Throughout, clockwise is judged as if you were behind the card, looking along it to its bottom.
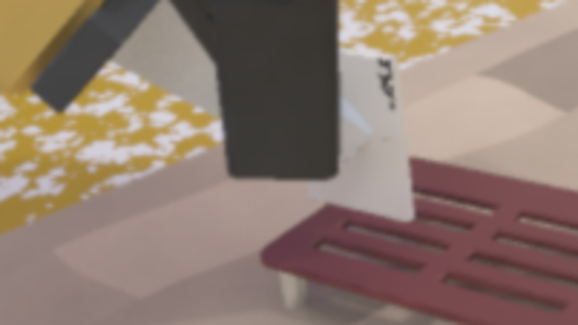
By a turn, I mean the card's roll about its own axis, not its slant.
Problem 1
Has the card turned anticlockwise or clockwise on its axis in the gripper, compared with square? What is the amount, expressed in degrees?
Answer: 29.7° clockwise

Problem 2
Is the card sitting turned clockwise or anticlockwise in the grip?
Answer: Clockwise
